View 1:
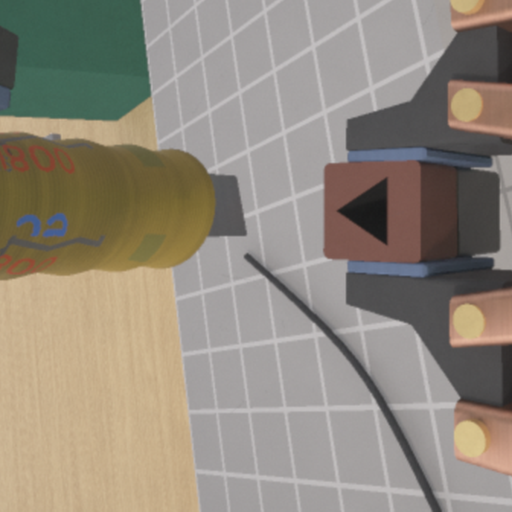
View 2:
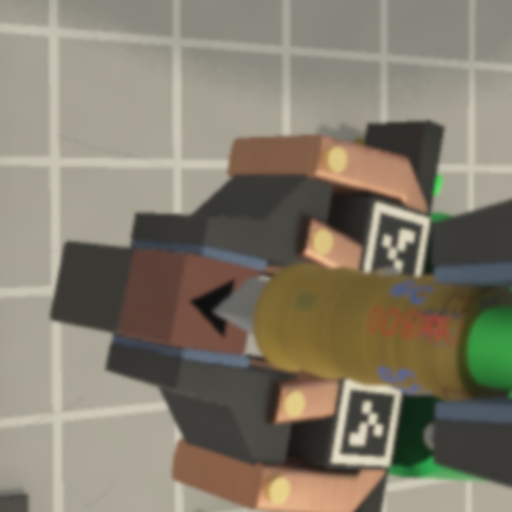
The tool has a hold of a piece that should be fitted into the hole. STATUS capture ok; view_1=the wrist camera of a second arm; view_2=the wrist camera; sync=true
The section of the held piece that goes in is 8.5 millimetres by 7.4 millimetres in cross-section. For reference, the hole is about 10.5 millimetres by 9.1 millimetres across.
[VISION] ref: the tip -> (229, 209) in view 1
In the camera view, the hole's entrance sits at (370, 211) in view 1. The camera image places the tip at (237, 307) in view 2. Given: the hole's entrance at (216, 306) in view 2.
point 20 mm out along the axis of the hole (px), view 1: (295, 210)
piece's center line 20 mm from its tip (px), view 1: (118, 207)
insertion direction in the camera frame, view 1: [0.54, 0.08, 0.84]
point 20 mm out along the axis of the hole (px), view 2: (303, 319)
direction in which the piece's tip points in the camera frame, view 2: [-0.75, -0.05, 0.66]
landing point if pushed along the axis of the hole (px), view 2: (158, 295)
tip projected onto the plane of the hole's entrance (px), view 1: (302, 210)
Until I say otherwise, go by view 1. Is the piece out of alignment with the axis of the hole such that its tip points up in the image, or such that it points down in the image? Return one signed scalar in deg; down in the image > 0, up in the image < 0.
0
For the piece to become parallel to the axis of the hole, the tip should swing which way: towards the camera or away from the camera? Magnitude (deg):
1° away
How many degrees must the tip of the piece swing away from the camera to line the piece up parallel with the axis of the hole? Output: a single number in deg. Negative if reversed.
1
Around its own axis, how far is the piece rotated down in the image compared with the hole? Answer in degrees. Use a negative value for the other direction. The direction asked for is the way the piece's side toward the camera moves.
-14
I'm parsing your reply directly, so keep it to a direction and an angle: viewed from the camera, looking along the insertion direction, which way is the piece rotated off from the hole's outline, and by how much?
counterclockwise 14°
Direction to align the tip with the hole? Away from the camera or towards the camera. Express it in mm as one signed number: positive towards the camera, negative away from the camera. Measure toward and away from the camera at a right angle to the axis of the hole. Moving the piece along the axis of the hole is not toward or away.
12.3
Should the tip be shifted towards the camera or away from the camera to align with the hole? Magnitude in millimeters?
12.3 mm towards
